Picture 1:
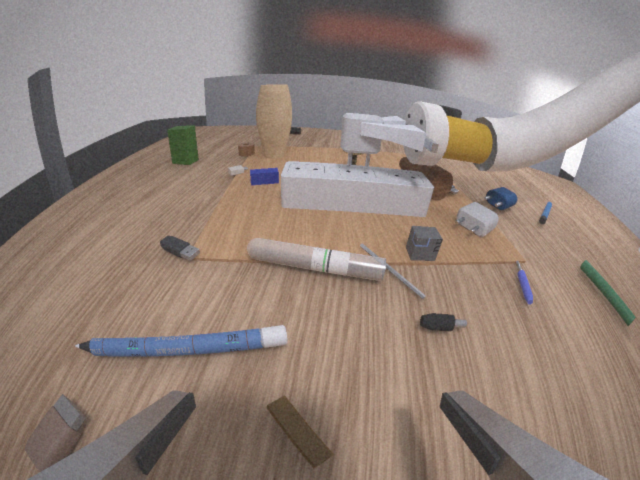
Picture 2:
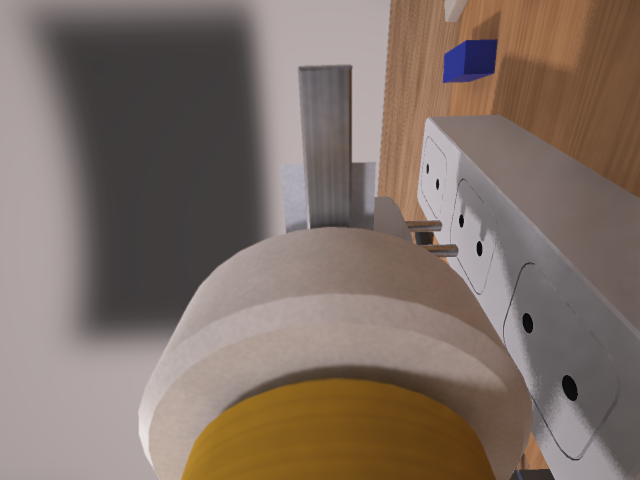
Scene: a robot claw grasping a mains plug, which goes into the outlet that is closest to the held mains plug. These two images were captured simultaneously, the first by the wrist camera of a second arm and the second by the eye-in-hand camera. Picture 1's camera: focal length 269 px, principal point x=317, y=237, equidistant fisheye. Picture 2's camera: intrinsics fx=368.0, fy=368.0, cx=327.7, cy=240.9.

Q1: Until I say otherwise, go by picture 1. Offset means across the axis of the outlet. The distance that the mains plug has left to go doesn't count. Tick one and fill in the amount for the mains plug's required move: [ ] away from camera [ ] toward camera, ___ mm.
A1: Away from camera, 1 mm
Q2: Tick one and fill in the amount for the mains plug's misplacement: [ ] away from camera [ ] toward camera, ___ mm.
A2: Toward camera, 1 mm
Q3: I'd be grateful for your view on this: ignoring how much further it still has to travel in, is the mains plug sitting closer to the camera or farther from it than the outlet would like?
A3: closer
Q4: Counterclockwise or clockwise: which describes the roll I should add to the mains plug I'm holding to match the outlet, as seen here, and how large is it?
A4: Clockwise, 4°.
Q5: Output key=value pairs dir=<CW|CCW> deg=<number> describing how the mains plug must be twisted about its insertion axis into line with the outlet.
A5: dir=CW deg=4
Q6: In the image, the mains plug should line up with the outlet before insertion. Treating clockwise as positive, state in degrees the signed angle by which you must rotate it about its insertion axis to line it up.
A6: +4°
